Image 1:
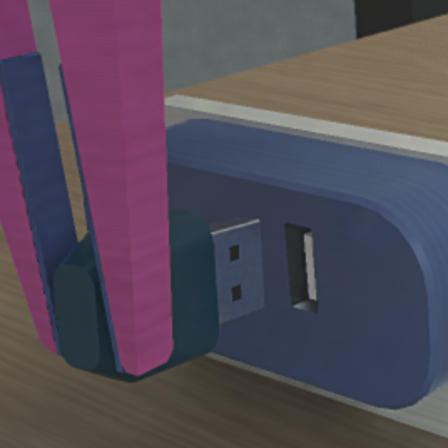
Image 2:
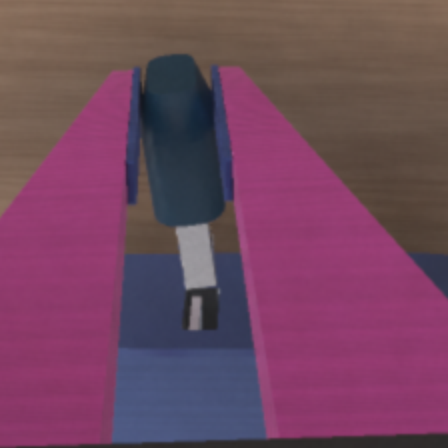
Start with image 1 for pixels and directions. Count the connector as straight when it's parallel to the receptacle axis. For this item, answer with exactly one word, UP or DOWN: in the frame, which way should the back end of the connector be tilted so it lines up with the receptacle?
DOWN
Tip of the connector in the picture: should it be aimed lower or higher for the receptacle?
higher
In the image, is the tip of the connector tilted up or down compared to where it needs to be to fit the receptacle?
down
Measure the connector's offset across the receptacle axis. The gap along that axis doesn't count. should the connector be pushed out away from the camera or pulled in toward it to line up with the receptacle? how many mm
pushed out away from the camera, 2 mm
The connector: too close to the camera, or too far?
Too close
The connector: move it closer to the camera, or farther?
Farther
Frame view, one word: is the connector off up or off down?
up
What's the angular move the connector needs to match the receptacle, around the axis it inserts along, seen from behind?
4 degrees clockwise
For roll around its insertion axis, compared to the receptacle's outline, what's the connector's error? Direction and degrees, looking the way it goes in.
Counterclockwise 4°
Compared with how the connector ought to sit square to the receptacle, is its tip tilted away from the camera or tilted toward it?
Away from the camera
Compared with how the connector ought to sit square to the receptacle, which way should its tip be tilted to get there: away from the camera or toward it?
Toward it
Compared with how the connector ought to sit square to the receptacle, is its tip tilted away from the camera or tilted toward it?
Away from the camera
